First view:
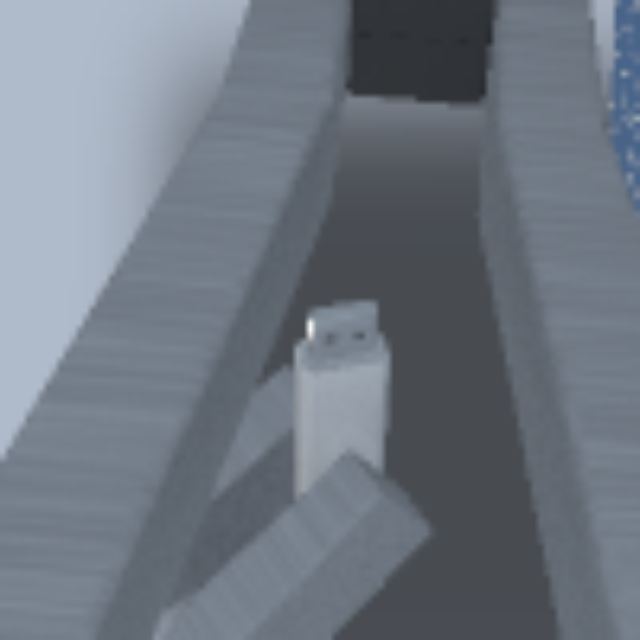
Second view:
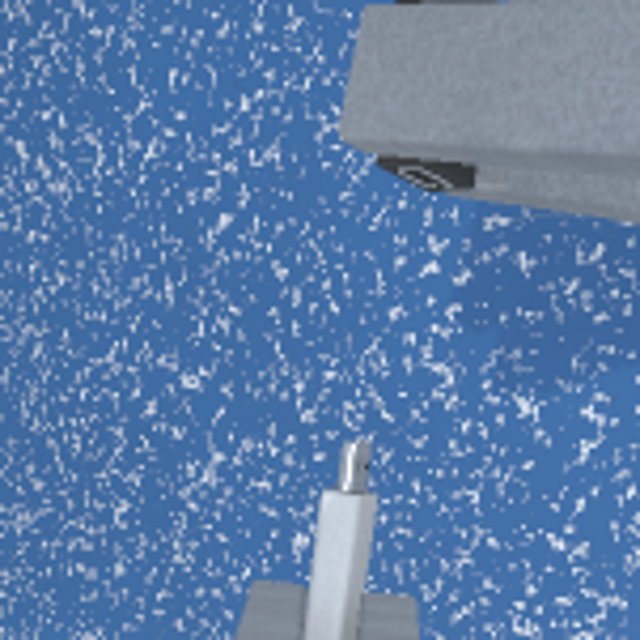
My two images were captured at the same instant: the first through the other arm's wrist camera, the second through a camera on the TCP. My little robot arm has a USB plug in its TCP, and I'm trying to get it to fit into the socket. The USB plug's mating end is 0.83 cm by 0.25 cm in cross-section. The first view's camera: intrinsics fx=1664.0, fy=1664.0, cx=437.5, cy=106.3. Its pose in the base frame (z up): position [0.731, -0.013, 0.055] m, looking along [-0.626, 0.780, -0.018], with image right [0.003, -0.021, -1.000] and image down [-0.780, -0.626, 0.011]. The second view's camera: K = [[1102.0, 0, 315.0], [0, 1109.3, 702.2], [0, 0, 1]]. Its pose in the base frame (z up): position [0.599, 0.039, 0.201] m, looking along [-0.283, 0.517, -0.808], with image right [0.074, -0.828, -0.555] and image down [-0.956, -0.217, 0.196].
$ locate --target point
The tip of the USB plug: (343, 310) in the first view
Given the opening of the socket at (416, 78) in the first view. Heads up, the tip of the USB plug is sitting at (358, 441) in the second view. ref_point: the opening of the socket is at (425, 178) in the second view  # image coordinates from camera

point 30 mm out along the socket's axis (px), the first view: (396, 286)
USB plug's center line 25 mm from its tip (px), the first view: (339, 443)
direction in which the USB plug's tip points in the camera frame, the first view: [0.06, -0.76, -0.65]
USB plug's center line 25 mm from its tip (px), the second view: (333, 613)
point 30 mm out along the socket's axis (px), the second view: (396, 400)
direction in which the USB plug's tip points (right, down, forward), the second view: [0.13, -0.96, -0.26]
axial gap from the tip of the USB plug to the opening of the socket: 36 mm
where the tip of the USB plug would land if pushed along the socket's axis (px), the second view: (392, 166)
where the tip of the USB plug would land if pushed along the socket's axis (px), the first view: (360, 63)

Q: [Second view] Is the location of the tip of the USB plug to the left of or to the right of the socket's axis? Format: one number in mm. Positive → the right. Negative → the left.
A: -5

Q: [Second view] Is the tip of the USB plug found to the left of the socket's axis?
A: yes

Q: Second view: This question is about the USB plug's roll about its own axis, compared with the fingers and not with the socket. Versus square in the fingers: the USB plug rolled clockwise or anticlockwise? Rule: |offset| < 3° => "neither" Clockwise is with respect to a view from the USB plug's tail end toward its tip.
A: anticlockwise

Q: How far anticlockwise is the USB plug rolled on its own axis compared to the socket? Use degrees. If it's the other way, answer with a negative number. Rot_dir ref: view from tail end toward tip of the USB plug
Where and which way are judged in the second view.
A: -19

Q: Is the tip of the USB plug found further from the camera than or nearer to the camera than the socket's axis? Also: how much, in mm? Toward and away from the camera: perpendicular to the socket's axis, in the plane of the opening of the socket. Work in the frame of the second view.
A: nearer, 4 mm

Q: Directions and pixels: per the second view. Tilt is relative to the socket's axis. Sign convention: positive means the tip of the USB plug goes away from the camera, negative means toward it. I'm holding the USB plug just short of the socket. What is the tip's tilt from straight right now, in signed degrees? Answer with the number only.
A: -2

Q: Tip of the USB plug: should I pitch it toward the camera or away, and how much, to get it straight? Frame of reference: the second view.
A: Away, 2°

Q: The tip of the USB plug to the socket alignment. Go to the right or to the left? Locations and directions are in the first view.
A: right

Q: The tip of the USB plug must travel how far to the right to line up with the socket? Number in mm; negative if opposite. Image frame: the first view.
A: 6
